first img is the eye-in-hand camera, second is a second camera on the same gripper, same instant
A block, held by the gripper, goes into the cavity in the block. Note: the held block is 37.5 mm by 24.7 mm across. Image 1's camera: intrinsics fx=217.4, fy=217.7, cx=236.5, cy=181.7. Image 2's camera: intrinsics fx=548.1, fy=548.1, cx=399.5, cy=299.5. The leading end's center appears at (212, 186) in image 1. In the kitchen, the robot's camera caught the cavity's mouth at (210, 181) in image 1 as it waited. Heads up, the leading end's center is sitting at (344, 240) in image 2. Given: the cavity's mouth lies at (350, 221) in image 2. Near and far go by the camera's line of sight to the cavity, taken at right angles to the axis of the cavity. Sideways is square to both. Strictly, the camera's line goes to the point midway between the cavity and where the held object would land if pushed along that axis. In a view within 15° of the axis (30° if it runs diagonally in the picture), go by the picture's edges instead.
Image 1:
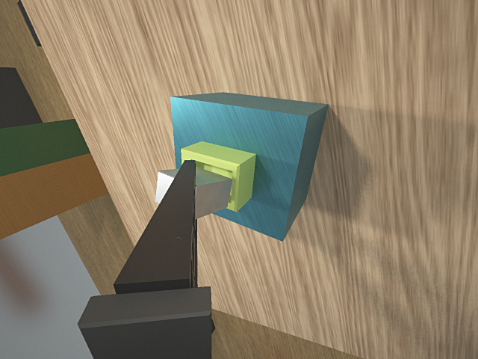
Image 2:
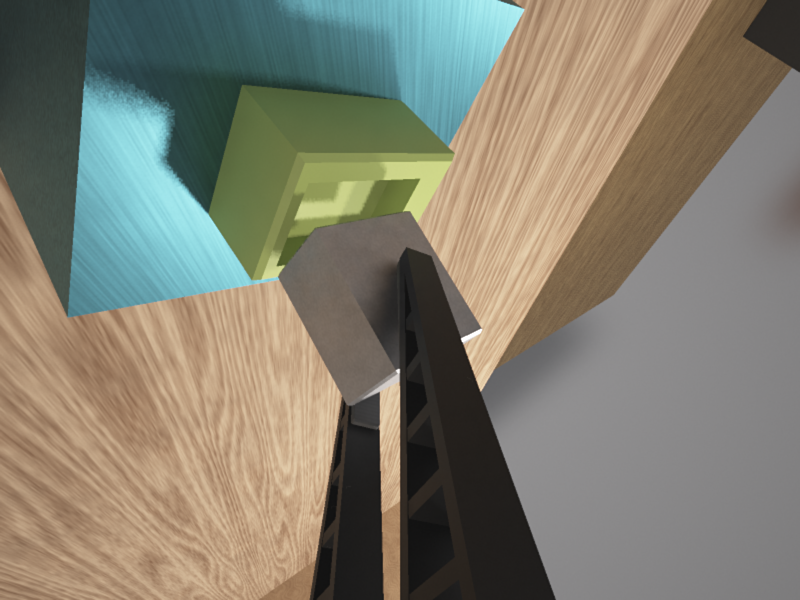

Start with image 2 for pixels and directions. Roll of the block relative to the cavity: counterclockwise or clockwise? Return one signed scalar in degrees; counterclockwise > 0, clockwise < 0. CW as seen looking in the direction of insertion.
0.0

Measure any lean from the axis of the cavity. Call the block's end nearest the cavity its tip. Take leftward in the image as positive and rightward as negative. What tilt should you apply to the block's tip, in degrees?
8.2°

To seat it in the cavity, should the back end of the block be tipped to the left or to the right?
right

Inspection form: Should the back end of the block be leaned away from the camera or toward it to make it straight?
The back end should be leaned 12.9° toward the camera.

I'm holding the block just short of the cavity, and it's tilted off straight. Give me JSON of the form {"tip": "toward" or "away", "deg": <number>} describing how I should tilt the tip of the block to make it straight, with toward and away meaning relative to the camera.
{"tip": "away", "deg": 12.9}

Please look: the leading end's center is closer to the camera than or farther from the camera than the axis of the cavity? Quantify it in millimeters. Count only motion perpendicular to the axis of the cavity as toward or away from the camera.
closer, 6 mm
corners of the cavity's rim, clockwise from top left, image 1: (190, 159), (232, 171), (230, 203), (192, 189)
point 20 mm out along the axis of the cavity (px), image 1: (196, 189)
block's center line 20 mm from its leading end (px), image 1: (197, 189)
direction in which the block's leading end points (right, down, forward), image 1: [0.52, -0.12, 0.85]
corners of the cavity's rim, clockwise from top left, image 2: (308, 183), (420, 178), (382, 249), (276, 266)
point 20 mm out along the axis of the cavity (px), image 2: (386, 264)
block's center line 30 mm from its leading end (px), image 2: (394, 326)
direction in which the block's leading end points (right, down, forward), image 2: [-0.50, -0.85, 0.19]
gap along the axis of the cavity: 8 mm
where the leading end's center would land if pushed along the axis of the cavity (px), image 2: (331, 223)
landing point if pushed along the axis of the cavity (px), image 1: (217, 183)

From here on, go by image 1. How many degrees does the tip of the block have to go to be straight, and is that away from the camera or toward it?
7.0°, toward the camera

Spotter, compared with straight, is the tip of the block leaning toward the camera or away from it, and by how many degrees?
Away from the camera, 7.0°

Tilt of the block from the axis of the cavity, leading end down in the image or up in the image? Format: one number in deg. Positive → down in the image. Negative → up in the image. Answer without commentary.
13.6
